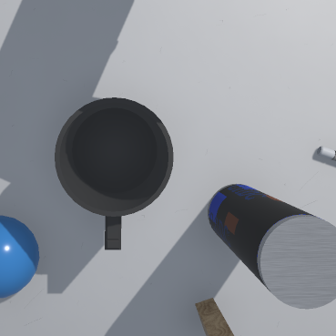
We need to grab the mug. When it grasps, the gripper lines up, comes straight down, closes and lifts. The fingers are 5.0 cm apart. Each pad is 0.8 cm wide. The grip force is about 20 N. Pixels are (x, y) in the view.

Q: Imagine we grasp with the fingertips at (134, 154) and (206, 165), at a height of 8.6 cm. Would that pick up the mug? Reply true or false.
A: false
